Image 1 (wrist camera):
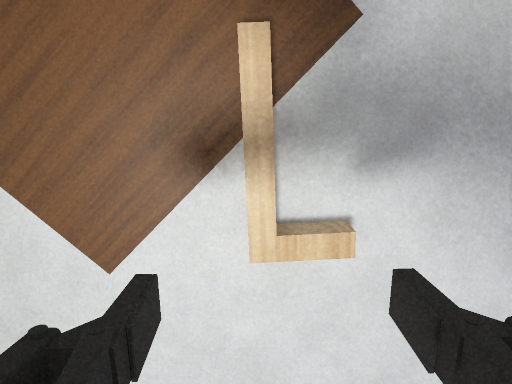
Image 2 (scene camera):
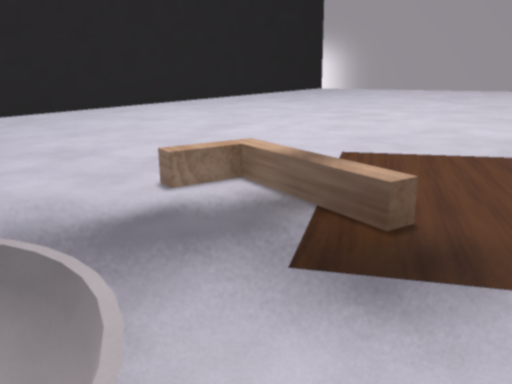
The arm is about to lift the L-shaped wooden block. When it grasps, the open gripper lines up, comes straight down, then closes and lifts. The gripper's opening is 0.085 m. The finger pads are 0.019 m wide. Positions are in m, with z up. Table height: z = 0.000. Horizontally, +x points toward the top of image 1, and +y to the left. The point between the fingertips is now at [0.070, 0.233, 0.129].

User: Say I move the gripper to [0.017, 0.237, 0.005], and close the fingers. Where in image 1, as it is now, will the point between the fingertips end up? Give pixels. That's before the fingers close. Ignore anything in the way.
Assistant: [255, 271]

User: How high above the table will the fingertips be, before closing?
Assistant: 0.005 m

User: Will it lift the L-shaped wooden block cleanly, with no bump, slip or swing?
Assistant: No

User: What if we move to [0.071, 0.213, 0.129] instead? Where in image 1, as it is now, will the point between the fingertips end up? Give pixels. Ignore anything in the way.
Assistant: [331, 291]
